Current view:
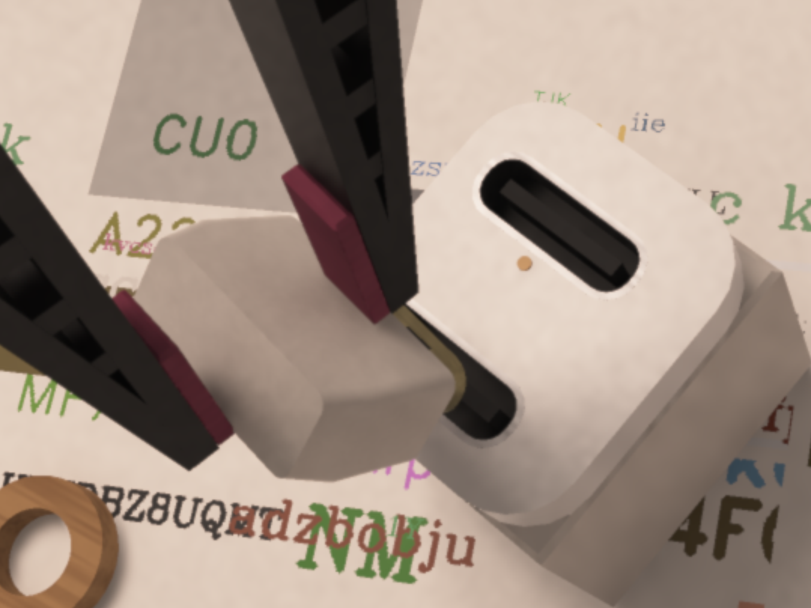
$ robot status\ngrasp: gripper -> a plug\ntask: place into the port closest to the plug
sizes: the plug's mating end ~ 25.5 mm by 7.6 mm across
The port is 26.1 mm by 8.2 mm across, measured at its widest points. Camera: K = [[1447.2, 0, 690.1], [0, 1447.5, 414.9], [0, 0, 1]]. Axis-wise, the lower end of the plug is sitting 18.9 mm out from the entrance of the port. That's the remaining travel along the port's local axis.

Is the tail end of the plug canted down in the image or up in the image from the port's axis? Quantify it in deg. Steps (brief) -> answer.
Leading end at (391, 329)
20 mm back along its center line: (264, 349)
If it were straight, that would be at (320, 270)
The difference has a component of 66.6 px down in the image
At about 8.95 px/mm, that's 66.6 / 8.95 = 7.4 mm
Its tail end leans asin(7.4 / 20) = 22° that way, so its leading end points up in the image
Answer: Down, 22°
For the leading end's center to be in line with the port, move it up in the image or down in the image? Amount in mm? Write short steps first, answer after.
Leading end at (391, 329), port at (436, 368)
Gap along the axis ≈ 18.9 mm
Pushed straight in, it lands at (444, 374)
Its miss has a component of 6.6 px down in the image
Scale that way ≈ 7.32 px/mm
Offset = 6.6 / 7.32 = 0.9 mm
Answer: Up, 0.9 mm
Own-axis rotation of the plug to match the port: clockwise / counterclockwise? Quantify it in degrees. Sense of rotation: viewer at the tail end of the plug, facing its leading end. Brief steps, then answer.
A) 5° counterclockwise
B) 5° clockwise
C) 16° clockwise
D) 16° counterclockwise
Across its leading end, its midline runs from (324, 263) to (461, 399)
Matched to the port, that would run from (320, 270) to (465, 391)
So it's rolled about 5° clockwise
Answer: A
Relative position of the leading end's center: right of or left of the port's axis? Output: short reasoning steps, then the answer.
Leading end at (391, 329), port at (436, 368)
Gap along the axis ≈ 18.9 mm
Pushed straight in, it lands at (444, 374)
Its miss has a component of 8.5 px right
Scale that way ≈ 7.3 px/mm
Offset = 8.5 / 7.3 = 1.2 mm
Answer: Right
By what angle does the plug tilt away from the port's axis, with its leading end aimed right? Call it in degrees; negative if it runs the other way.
21
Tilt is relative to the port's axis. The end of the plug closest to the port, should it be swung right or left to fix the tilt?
It should be swung left.
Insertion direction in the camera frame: [0.17, 0.26, 0.95]
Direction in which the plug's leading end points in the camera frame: [0.50, -0.16, 0.85]
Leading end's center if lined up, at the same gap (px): (382, 323)
